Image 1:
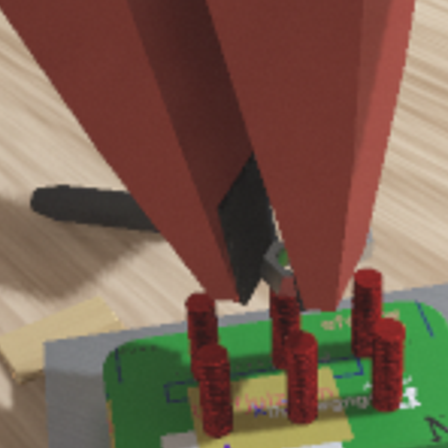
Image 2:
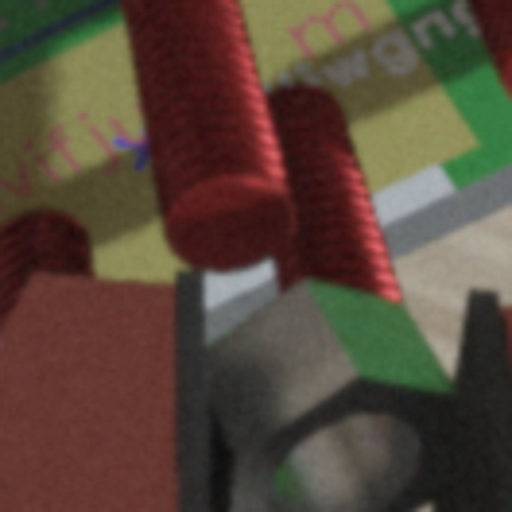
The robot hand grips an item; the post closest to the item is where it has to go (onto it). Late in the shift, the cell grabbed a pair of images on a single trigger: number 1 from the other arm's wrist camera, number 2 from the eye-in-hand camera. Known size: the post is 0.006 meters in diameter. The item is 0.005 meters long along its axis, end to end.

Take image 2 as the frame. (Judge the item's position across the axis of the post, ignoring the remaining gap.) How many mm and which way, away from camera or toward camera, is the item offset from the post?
3.1 mm away from the camera.

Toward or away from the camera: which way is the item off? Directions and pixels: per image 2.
Away from the camera

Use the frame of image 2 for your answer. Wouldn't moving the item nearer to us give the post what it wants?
Yes

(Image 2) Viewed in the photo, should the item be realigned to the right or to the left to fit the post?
Left

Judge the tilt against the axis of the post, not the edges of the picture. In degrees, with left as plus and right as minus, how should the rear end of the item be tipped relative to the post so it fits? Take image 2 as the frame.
+13°

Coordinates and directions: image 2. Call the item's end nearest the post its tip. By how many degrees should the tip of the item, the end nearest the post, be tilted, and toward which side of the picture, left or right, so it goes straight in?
13° to the right
